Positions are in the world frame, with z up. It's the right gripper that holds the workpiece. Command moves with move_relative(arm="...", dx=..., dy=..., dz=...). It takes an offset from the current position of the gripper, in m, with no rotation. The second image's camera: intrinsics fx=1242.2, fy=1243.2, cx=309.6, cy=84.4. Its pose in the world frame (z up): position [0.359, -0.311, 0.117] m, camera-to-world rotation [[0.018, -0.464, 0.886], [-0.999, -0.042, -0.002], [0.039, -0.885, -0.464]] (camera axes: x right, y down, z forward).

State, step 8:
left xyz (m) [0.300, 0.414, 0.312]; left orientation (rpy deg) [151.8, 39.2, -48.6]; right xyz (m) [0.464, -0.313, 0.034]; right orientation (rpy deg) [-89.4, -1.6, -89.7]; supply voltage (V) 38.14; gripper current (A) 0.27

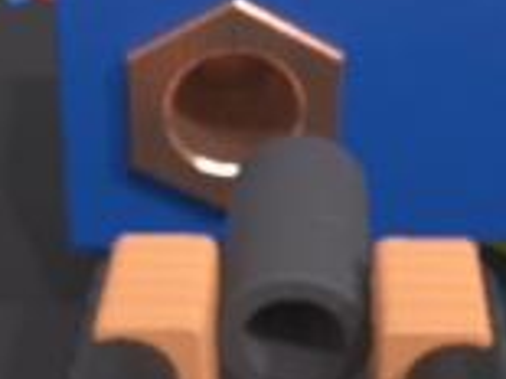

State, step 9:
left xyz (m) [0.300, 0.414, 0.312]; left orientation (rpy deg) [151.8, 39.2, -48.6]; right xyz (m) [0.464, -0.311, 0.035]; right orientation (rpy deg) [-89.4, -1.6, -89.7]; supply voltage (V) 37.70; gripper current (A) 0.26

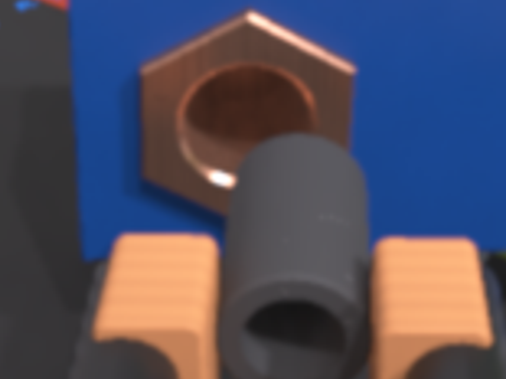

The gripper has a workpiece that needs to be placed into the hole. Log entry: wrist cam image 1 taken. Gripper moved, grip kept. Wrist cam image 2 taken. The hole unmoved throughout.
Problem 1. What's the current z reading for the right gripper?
0.035
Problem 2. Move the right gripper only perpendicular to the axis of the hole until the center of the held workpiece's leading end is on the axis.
move_relative(arm="right", dx=-0.001, dy=0.006, dz=0.002)
